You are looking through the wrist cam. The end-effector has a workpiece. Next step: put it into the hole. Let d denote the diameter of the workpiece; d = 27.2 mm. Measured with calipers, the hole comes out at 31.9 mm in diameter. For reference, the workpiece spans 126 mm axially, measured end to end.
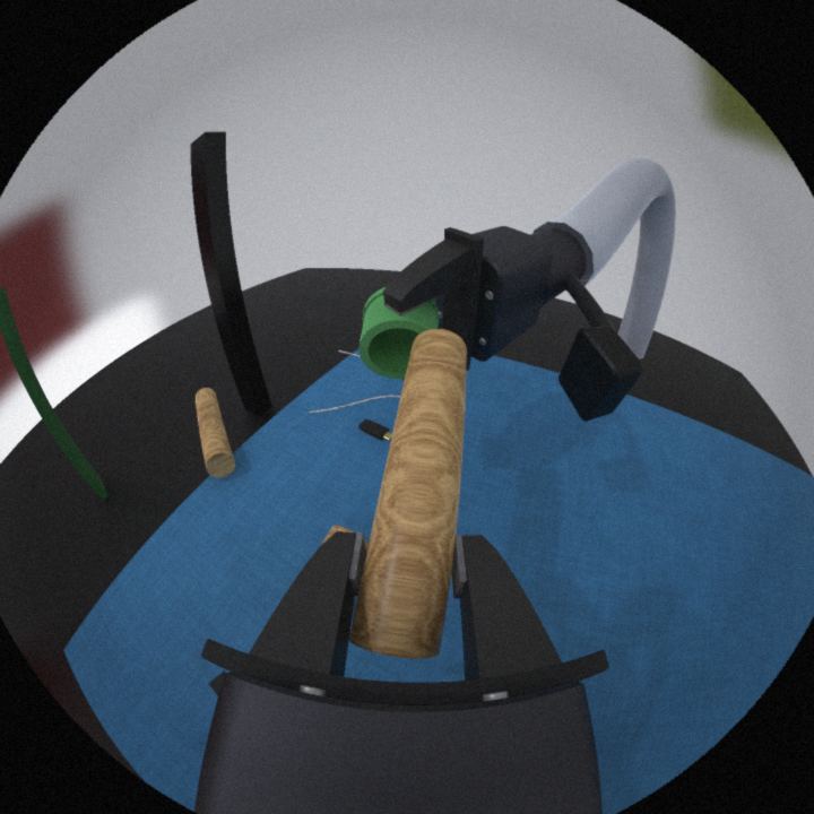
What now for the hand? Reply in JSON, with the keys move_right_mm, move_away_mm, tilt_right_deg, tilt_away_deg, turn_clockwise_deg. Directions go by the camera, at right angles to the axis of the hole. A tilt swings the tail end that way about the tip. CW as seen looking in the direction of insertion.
{"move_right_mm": -20.0, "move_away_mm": 2.7, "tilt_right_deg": 8, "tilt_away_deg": 1, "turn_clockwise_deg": 0}

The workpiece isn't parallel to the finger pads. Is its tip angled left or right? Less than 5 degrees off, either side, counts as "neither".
right
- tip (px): [439, 350]
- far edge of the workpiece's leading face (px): [438, 369]
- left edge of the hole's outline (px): [368, 353]
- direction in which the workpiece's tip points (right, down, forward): [0.16, -0.79, 0.59]
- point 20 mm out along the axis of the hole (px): [398, 382]
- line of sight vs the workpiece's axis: 41 degrees
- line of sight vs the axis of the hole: 43 degrees
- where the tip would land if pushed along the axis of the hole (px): [438, 347]
